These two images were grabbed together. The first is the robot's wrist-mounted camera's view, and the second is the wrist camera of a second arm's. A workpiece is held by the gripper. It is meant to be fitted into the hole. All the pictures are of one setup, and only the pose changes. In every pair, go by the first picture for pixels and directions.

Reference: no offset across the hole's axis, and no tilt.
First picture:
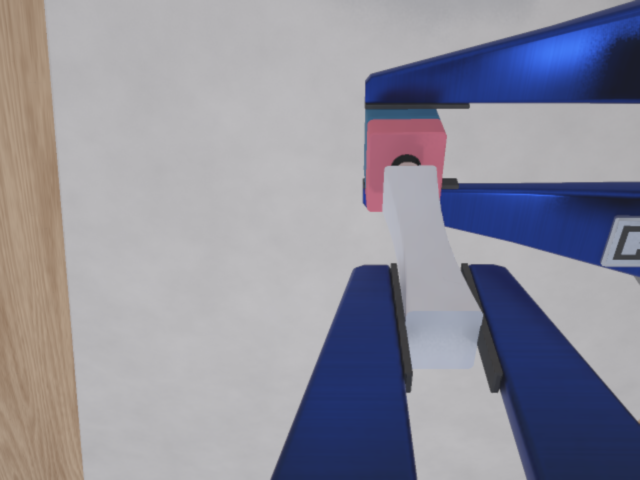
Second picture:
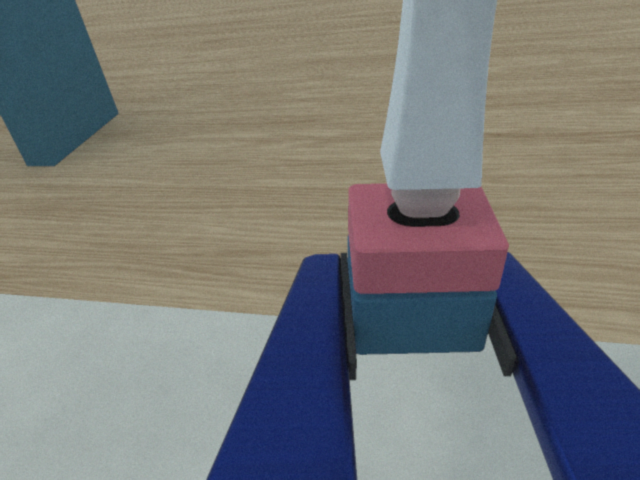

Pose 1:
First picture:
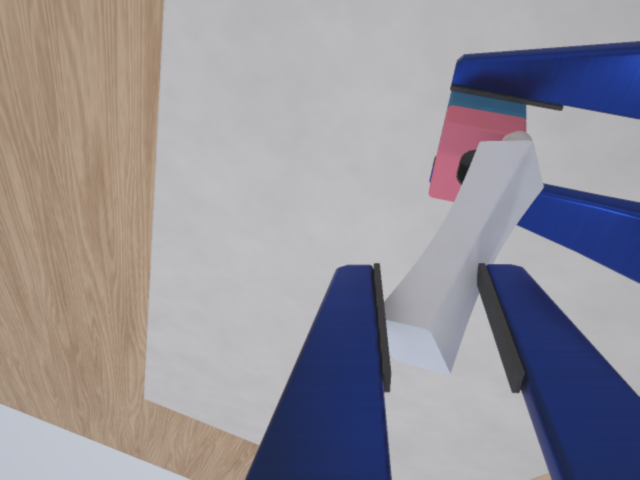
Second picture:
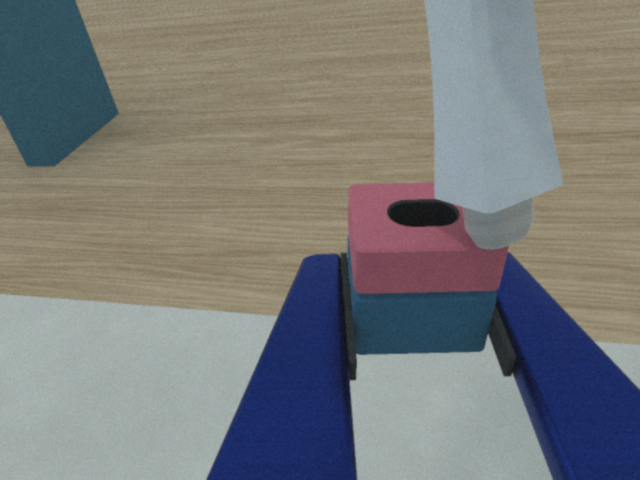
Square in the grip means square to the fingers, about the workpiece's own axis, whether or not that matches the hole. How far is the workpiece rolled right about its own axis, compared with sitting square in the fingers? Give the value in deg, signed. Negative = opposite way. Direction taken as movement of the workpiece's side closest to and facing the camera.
-26

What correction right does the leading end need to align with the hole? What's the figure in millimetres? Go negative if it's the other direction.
-10.4

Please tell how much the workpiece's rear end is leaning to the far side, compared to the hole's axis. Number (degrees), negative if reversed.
8

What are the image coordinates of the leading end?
(522, 144)

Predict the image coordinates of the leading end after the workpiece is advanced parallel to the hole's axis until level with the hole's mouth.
(522, 142)

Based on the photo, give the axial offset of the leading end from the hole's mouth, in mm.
1.0
